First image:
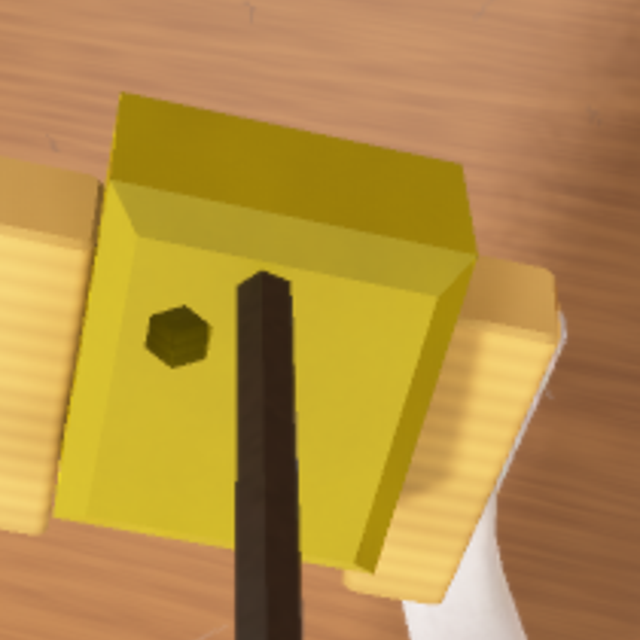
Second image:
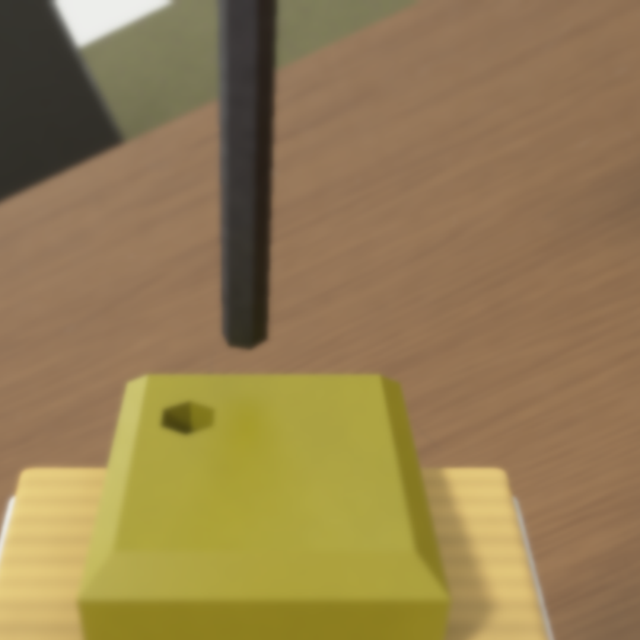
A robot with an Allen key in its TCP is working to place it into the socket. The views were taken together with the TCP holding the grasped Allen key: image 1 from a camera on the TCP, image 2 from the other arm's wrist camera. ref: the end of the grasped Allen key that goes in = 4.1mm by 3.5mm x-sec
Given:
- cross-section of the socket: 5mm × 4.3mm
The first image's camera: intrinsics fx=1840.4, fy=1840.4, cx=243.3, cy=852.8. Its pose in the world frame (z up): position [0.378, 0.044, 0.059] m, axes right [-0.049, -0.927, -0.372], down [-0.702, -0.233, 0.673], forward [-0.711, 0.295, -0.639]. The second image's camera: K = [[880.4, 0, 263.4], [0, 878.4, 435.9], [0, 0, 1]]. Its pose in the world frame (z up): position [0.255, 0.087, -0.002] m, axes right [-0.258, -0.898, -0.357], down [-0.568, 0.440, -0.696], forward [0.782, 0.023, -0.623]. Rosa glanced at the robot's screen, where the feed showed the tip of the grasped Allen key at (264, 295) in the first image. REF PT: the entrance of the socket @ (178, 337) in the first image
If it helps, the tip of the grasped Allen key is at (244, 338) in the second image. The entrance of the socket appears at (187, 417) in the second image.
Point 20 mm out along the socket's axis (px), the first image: (169, 507)
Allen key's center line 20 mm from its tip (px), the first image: (267, 491)
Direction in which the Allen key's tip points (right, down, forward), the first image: [0.00, -0.76, 0.65]
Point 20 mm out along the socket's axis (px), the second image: (173, 178)
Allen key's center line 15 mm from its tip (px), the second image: (246, 170)
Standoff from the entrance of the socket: 3.8 mm
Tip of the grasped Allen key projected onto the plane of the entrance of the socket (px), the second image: (245, 376)
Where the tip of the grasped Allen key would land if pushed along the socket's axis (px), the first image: (264, 266)
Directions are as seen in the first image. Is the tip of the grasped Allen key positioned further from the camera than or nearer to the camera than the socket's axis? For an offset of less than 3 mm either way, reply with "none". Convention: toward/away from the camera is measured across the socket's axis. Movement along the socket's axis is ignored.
Nearer
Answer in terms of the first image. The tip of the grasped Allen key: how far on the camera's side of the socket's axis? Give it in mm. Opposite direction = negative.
5.4
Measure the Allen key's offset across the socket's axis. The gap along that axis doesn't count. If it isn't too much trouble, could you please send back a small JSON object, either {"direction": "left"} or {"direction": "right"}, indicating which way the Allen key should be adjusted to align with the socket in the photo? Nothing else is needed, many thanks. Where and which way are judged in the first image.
{"direction": "left"}
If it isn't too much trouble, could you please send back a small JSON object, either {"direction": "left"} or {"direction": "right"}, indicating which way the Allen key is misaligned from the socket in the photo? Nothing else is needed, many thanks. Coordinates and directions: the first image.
{"direction": "right"}
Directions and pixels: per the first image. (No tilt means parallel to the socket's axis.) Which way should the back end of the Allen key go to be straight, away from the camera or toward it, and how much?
Toward the camera, 4 degrees.
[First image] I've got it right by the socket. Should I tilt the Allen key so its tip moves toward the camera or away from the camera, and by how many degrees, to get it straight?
Tip away from the camera, 4°
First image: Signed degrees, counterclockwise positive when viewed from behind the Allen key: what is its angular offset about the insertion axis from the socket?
+18
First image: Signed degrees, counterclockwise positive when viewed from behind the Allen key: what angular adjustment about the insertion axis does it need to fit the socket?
-18
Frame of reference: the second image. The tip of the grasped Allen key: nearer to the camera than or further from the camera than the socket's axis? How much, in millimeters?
Further, 6.0 mm
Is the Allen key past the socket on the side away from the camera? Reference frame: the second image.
Yes
